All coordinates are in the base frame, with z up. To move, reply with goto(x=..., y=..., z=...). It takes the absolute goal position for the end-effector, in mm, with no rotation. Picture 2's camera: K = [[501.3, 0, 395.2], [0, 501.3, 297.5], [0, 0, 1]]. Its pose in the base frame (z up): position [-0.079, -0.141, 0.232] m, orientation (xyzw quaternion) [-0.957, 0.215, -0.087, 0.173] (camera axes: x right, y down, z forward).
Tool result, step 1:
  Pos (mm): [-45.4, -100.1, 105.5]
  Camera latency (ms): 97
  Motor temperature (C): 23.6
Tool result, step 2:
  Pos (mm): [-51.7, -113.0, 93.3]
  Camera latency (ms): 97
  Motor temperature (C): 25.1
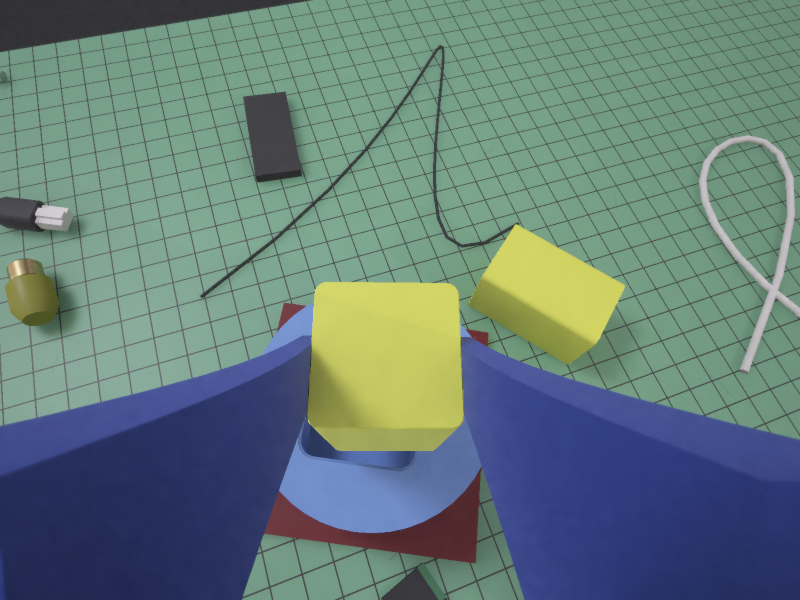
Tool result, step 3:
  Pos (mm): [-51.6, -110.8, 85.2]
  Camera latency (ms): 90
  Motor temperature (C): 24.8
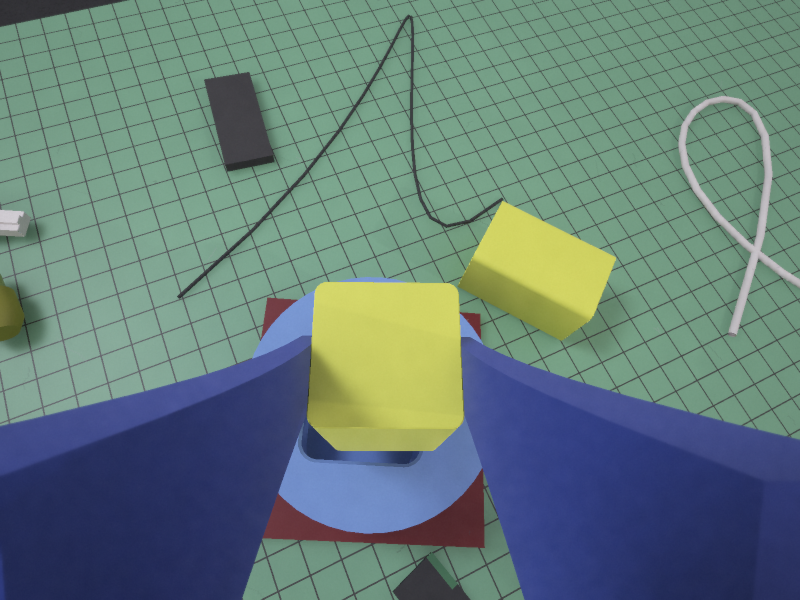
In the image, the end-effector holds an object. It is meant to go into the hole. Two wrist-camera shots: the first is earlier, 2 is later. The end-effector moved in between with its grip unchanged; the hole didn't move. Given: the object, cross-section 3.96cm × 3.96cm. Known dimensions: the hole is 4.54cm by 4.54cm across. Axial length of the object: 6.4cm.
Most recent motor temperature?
24.8 C

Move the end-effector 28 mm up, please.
goto(x=-51.6, y=-110.8, z=113.2)

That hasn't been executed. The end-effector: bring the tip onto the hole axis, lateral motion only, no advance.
goto(x=-58.8, y=-107.6, z=85.2)

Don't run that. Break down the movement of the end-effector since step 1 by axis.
[-6.2, -10.7, -20.3]
